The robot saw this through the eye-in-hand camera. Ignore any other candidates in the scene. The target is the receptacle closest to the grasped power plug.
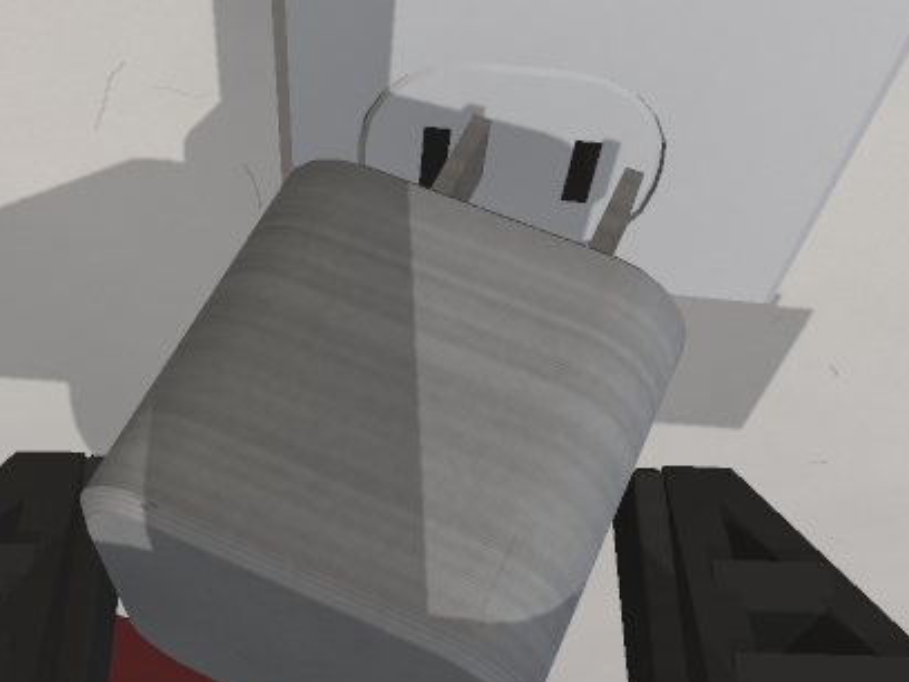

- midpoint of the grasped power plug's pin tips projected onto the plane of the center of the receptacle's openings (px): (554, 125)
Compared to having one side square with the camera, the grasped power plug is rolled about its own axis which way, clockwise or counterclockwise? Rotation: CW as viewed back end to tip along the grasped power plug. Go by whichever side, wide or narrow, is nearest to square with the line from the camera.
counterclockwise
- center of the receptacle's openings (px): (507, 165)
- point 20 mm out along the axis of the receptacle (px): (494, 355)
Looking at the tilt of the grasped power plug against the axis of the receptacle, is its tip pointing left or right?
right
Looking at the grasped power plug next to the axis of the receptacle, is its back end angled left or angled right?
left
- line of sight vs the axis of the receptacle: 45.1°
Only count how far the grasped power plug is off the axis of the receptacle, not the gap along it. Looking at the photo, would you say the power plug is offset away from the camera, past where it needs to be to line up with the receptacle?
No
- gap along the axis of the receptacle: 4.8 mm
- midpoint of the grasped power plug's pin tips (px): (552, 169)
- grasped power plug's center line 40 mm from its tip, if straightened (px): (532, 629)
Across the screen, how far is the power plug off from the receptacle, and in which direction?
3.7 mm to the right
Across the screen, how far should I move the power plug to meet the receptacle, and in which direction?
3.7 mm to the left
